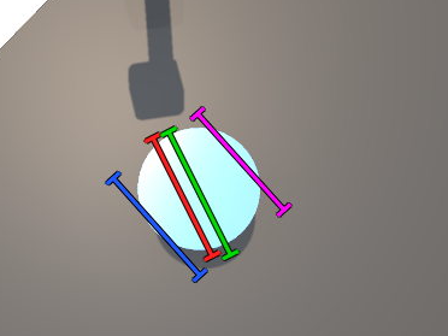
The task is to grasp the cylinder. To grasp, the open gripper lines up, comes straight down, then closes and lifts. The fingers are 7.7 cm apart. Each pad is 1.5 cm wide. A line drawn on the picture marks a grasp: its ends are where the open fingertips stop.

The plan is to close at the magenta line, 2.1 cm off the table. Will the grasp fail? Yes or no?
Yes
